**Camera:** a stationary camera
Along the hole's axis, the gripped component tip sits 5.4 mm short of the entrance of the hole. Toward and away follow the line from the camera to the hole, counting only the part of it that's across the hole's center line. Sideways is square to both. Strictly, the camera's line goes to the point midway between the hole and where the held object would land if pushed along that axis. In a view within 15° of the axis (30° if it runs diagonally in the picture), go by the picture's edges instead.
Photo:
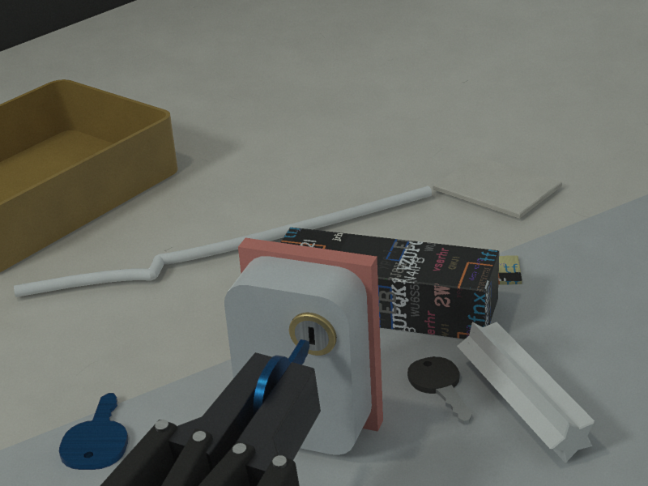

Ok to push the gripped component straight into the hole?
Yes. It's lined up and straight, so slide it straight in.
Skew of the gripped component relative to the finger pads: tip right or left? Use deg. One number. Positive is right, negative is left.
-6.3
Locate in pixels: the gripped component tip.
(306, 343)
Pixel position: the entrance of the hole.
(311, 335)
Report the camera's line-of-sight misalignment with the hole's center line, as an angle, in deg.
41.7 degrees
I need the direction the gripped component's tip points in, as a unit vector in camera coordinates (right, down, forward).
[0.34, -0.50, 0.79]
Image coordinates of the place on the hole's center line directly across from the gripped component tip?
(306, 343)
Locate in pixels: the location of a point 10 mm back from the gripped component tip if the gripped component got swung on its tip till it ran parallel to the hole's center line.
(297, 359)
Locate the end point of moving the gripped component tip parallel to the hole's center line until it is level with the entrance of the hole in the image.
(311, 335)
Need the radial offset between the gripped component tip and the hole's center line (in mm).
0 mm
